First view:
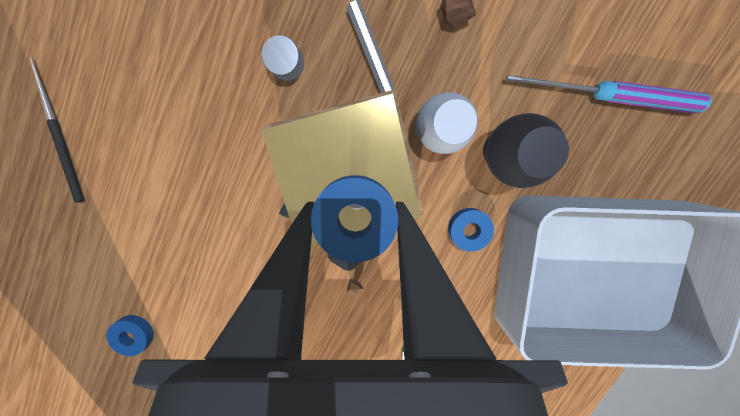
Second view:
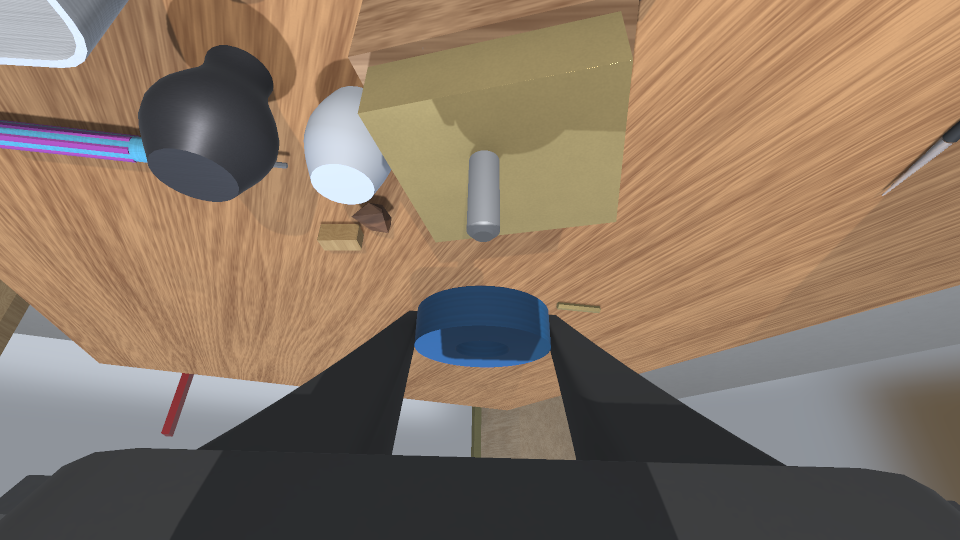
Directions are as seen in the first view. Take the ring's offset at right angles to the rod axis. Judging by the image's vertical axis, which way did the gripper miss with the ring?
Down

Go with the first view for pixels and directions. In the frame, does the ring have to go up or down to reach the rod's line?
It has to go up in the frame.

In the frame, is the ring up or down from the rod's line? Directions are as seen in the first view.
It's down from the line in the frame.
